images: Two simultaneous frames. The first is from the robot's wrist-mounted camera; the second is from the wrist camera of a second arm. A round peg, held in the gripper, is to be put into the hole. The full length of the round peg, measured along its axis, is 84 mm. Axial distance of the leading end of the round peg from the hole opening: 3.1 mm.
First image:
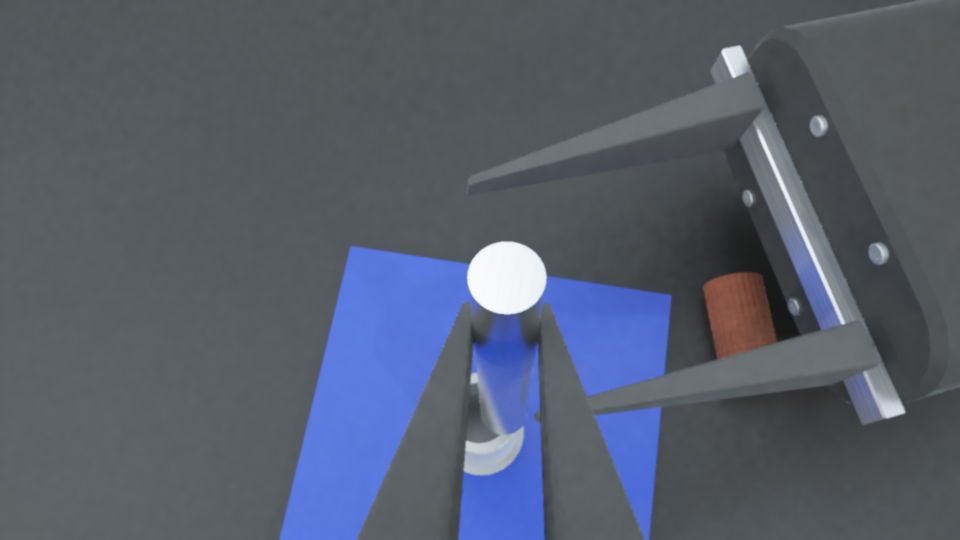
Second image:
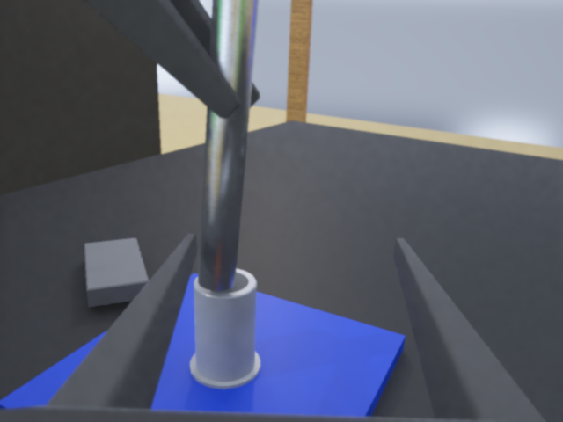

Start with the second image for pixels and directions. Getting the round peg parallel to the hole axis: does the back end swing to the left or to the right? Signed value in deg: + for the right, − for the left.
-4

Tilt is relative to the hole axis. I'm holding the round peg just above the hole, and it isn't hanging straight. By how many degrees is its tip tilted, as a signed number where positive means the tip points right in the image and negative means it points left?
-4°

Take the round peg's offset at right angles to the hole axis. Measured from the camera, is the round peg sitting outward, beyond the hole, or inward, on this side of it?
Inward

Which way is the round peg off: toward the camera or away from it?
Toward the camera, 5.7 mm.

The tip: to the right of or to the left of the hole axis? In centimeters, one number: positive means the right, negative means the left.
-0.28

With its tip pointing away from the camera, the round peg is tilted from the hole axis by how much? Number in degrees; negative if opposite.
1

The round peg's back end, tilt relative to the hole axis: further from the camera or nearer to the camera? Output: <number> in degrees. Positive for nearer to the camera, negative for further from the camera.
1
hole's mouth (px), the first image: (479, 412)
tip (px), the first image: (504, 411)
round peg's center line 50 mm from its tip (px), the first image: (505, 347)
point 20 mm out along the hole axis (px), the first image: (477, 397)
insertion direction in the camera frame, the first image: [0.02, 0.34, 0.94]
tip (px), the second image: (216, 281)
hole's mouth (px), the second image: (225, 281)
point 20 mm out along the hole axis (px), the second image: (225, 225)
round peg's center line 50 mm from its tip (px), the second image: (227, 125)
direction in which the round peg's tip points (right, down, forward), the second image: [-0.11, 0.92, 0.37]
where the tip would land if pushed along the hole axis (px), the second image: (216, 290)
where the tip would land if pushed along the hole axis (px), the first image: (504, 413)
